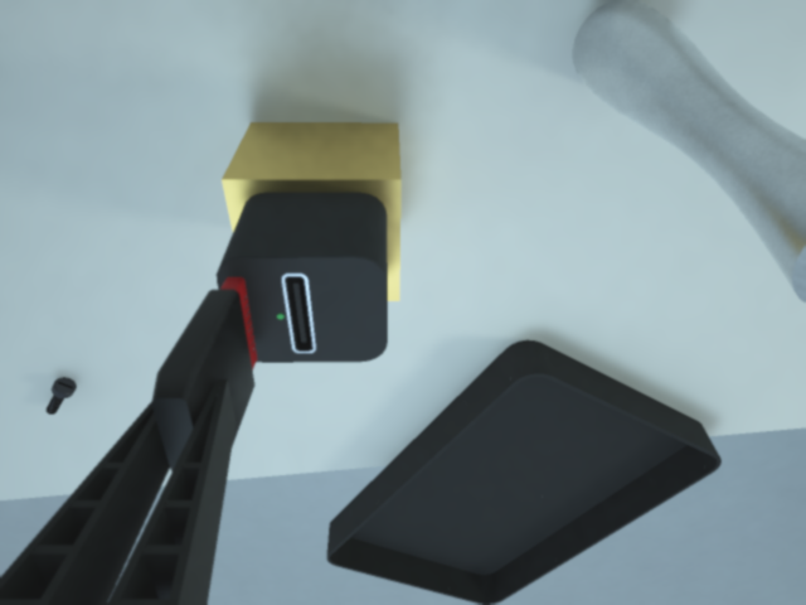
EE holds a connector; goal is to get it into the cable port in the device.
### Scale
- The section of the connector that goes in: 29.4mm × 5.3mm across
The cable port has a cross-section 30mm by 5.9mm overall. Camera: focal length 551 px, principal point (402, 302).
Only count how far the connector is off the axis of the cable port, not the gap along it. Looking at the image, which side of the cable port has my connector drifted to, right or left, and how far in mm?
Left, 16 mm
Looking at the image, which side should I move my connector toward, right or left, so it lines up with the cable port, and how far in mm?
Right, 16 mm
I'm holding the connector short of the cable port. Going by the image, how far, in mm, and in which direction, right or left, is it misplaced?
16 mm, left
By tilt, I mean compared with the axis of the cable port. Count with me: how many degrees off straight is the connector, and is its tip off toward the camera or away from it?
8 degrees, away from the camera.
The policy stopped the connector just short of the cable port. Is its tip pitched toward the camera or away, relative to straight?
Its tip is pitched away from the camera.
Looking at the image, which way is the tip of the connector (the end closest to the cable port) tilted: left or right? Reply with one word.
right
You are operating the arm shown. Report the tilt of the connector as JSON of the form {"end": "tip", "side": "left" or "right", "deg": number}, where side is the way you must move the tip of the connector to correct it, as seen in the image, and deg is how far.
{"end": "tip", "side": "left", "deg": 4}
